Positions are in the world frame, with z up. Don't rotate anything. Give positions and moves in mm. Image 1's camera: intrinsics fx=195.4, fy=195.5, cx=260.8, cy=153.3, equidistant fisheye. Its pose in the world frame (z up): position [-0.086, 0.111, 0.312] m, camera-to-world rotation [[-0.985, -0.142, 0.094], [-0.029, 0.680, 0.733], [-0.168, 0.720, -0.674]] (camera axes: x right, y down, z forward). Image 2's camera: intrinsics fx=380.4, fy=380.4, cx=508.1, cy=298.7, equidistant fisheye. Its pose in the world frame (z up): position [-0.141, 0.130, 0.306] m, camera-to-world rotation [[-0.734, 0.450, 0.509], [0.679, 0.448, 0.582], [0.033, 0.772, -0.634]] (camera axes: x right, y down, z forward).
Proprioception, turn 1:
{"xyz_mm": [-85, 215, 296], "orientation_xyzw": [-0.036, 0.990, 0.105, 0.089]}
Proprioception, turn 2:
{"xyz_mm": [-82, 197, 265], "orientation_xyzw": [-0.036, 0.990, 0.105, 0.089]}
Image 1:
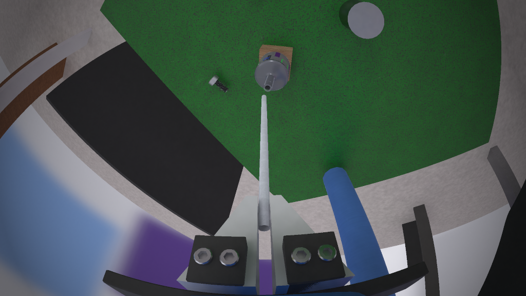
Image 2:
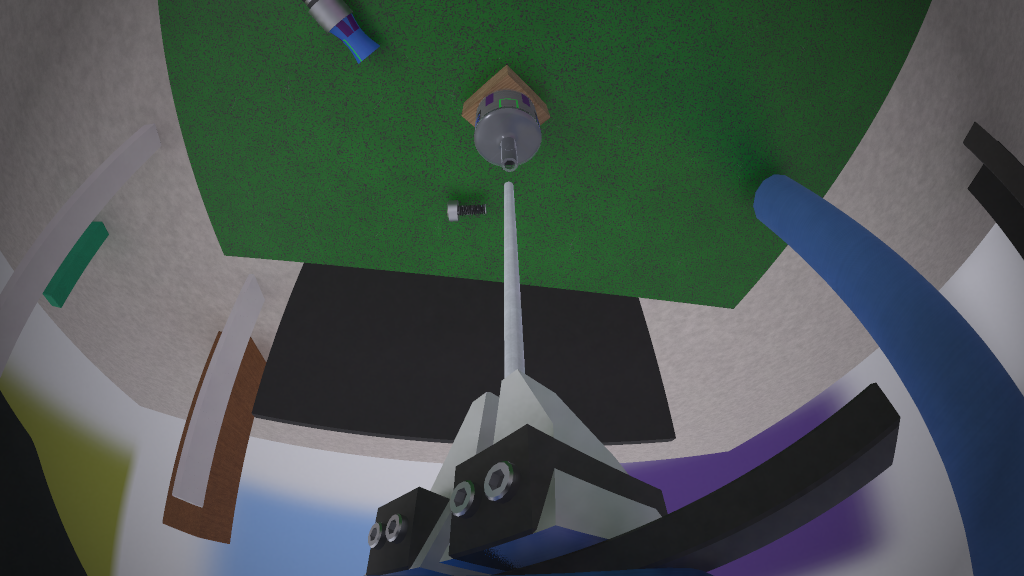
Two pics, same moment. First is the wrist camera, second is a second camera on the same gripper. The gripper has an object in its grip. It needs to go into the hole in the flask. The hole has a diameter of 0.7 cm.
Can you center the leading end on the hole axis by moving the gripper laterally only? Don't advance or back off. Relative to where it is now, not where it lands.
[0, 2, 0]
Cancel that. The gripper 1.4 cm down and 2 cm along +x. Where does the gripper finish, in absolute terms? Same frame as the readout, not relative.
[-62, 197, 251]
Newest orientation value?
[-0.036, 0.990, 0.105, 0.089]
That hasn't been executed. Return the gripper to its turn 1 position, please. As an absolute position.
[-85, 215, 296]
